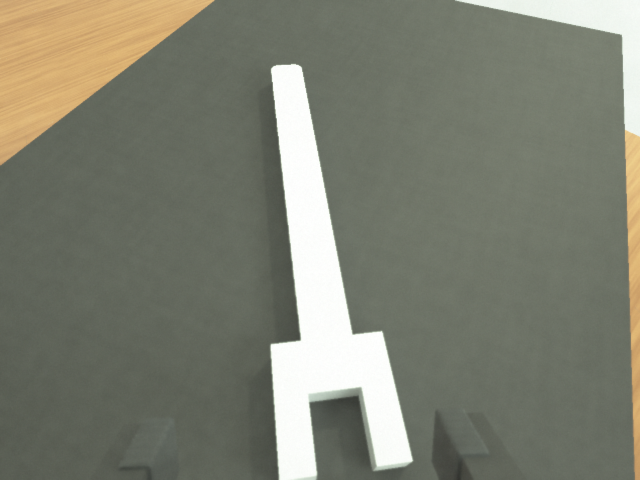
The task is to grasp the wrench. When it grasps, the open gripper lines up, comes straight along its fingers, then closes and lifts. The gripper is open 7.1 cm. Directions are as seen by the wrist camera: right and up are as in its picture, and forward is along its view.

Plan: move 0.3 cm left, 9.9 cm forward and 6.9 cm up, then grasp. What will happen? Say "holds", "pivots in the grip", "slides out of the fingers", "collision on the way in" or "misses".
holds
